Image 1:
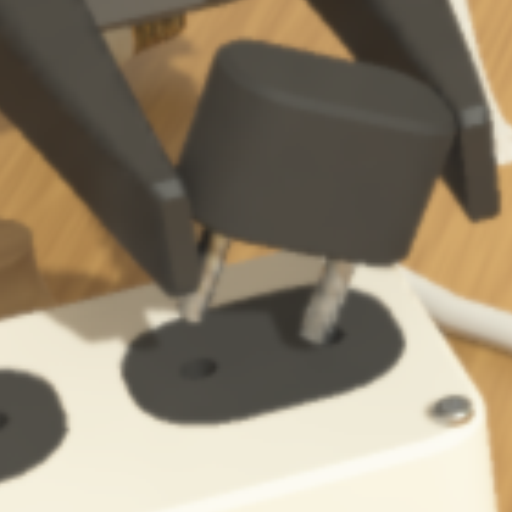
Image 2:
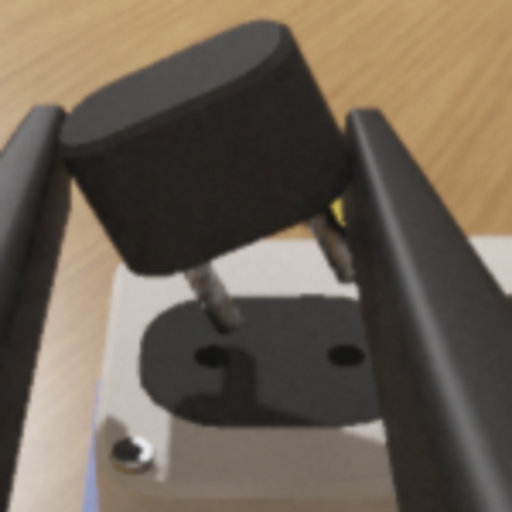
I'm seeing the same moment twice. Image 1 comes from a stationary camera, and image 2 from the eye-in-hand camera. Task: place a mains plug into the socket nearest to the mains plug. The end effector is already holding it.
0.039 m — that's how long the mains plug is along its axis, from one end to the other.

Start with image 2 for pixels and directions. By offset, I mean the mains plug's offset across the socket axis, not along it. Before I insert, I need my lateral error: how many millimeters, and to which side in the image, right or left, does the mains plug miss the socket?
1.3 mm, right
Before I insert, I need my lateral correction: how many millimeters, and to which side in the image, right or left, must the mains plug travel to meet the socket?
1.3 mm, left
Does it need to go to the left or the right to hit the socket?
left
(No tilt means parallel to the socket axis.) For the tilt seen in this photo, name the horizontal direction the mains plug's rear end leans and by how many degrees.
Left, 27°
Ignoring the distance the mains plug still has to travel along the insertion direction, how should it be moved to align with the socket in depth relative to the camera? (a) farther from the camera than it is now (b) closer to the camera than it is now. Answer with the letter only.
b
